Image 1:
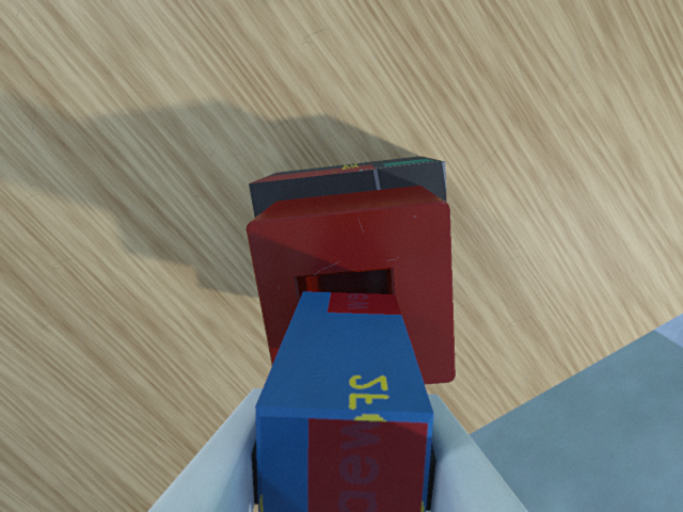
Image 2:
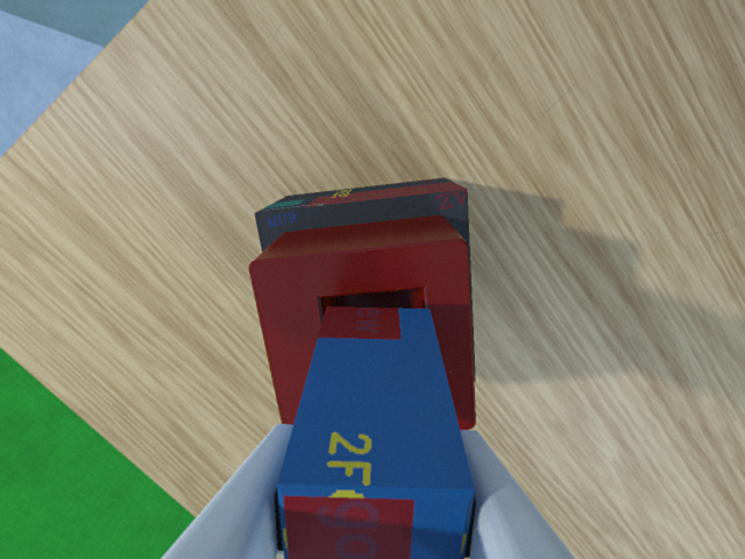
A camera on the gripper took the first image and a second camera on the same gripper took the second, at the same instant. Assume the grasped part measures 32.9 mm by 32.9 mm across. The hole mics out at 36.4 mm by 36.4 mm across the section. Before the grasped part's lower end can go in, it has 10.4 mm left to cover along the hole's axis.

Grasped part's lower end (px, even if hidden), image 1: (347, 334)
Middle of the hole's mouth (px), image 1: (348, 317)
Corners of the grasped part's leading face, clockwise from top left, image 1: (306, 293), (391, 296), (387, 373), (306, 370)
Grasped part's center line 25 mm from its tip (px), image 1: (346, 369)
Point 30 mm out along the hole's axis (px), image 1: (346, 359)
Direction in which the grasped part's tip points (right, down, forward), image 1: [0.03, -0.21, 0.98]
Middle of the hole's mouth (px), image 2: (377, 341)
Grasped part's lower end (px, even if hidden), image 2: (377, 350)
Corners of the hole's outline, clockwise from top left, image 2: (319, 299), (423, 288), (431, 380), (334, 389)
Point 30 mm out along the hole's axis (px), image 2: (376, 387)
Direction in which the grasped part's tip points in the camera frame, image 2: [0.02, -0.37, 0.93]
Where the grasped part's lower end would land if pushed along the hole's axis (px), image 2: (377, 336)
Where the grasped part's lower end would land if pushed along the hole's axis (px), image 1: (348, 321)
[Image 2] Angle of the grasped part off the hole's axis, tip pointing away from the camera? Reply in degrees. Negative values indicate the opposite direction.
-4
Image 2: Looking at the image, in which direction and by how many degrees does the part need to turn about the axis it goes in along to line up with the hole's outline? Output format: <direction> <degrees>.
counterclockwise 8
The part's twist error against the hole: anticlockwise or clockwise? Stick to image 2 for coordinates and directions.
The twist error is clockwise.
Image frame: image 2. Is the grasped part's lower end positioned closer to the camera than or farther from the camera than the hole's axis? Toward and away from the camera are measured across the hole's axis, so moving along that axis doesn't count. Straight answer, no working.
Closer
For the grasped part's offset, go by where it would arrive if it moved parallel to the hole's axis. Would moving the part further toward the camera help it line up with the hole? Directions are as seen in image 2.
No
